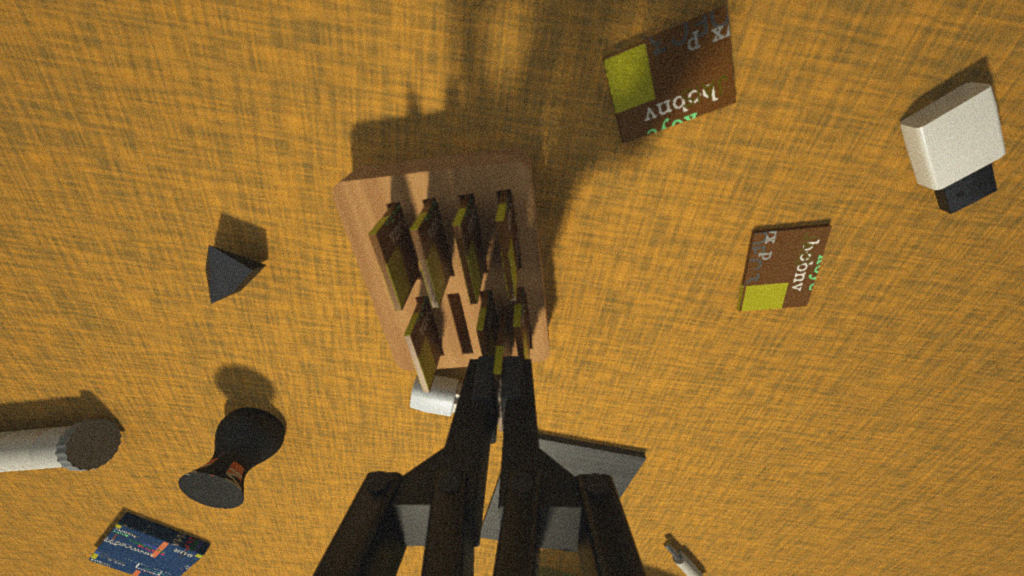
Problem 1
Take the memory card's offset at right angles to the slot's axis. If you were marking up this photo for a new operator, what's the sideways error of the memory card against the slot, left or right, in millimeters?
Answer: Right, 16 mm

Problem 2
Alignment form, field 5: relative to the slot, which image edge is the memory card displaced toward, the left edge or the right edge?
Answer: Right edge

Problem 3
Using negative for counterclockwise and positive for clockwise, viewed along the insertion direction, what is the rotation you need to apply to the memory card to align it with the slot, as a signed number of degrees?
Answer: -6°

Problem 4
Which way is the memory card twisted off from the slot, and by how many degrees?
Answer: Clockwise, 6°

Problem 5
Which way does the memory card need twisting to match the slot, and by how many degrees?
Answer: Counterclockwise, 6°
